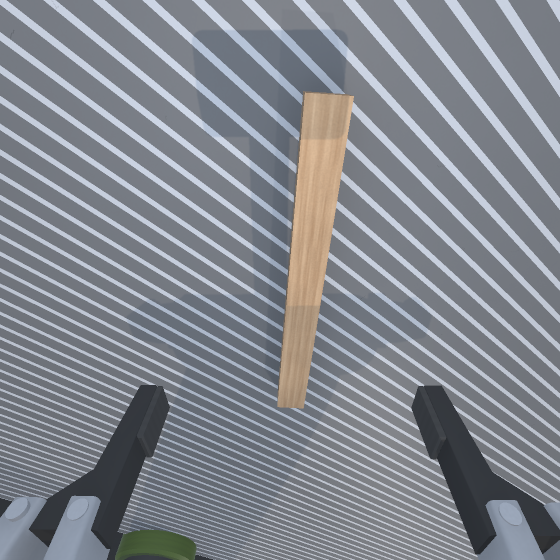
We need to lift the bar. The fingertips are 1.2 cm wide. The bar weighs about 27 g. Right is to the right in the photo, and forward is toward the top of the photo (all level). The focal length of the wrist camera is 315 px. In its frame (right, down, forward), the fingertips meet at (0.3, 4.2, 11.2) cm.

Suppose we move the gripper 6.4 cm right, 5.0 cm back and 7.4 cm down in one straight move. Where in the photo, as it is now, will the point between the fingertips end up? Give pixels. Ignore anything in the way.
(387, 349)

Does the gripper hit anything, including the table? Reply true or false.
true

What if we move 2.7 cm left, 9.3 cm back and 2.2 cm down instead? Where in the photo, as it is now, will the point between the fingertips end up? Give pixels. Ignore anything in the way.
(240, 466)

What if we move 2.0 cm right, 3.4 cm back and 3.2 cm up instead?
(347, 545)
